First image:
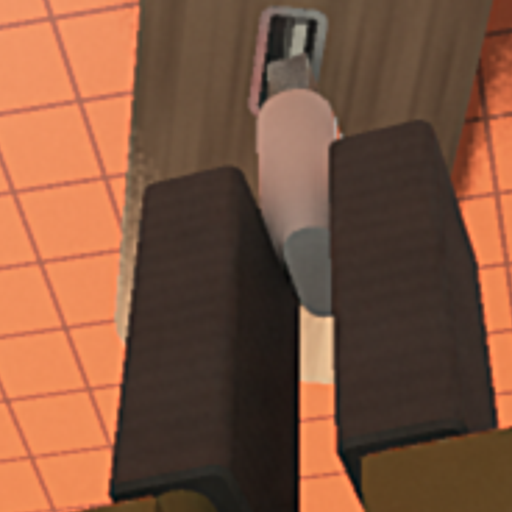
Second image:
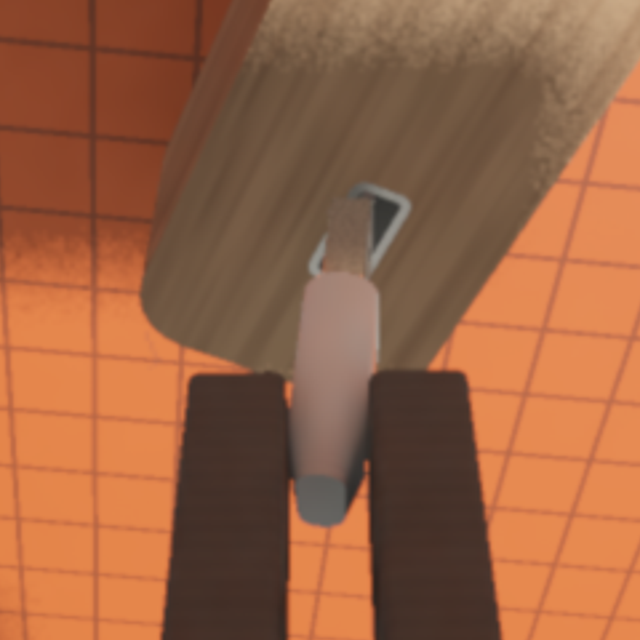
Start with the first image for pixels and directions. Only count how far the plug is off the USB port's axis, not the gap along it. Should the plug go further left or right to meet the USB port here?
left
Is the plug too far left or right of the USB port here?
right
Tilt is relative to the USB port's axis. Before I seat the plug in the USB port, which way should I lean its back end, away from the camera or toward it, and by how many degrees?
Away from the camera, by 11 degrees.
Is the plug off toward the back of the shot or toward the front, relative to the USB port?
Toward the back
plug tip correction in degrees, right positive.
2
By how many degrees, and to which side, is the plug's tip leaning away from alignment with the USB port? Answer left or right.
2 degrees, left
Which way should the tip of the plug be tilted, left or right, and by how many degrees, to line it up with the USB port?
Right, 2 degrees
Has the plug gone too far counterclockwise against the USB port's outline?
Yes
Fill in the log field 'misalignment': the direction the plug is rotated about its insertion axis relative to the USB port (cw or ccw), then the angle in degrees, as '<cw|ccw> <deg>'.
ccw 25
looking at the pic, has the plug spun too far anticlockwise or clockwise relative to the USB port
anticlockwise
